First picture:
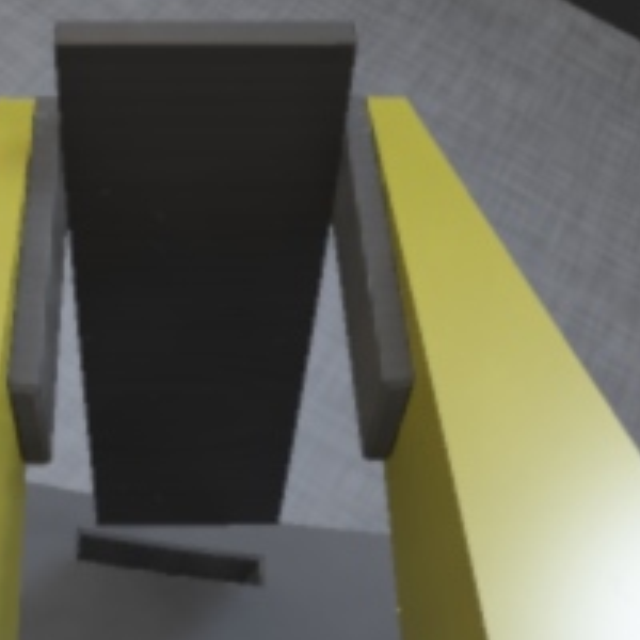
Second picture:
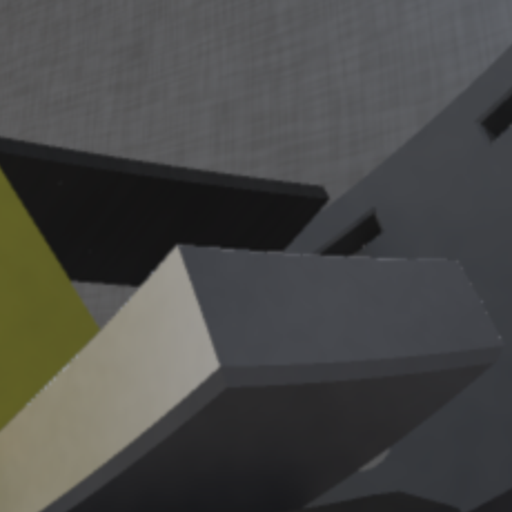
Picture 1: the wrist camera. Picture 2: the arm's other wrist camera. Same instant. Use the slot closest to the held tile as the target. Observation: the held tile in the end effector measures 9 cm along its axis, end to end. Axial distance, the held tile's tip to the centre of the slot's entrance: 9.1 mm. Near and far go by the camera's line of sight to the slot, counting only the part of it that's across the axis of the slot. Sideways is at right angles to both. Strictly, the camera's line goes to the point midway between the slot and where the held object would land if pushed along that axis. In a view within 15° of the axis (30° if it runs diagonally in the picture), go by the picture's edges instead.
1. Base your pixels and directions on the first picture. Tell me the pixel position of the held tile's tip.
x=187, y=517

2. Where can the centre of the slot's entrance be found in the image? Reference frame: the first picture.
x=171, y=559

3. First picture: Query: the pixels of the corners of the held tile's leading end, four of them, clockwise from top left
x=97, y=508, x=277, y=506, x=279, y=524, x=96, y=526

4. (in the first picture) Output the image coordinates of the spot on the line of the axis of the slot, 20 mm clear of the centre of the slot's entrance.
x=209, y=486

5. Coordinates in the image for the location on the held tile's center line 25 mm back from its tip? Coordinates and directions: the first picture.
x=191, y=432

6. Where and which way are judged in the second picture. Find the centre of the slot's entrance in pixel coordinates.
x=317, y=265

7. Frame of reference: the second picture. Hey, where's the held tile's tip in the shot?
x=284, y=242

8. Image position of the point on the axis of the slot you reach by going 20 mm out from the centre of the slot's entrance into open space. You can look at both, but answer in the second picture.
x=245, y=230

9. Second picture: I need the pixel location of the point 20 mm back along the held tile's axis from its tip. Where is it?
x=190, y=234

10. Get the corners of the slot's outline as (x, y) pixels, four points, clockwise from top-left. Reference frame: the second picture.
x=258, y=294, x=372, y=211, x=380, y=231, x=263, y=314

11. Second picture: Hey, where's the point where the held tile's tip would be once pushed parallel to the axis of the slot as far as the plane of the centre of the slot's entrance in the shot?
x=314, y=257

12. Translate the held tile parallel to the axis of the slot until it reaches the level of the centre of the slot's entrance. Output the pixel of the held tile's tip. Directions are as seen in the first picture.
x=171, y=549

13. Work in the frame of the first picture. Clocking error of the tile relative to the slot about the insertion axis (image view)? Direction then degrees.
CCW 4 deg

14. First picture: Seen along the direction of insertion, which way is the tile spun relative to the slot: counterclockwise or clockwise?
It's spun counterclockwise.

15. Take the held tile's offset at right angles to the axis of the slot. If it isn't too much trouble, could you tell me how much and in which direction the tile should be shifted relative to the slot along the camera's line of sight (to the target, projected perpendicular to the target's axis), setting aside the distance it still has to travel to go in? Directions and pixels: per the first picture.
1.6 mm toward the camera

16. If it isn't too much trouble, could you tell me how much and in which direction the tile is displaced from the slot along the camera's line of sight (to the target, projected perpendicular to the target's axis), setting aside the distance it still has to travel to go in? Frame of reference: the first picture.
1.6 mm away from the camera

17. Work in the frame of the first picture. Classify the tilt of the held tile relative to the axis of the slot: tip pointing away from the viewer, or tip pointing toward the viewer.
away

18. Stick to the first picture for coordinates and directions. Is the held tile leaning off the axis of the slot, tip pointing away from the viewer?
yes

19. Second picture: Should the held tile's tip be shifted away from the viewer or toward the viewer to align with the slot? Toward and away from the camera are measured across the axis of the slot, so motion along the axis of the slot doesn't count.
toward

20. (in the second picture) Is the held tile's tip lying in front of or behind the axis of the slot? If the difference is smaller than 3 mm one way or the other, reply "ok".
ok
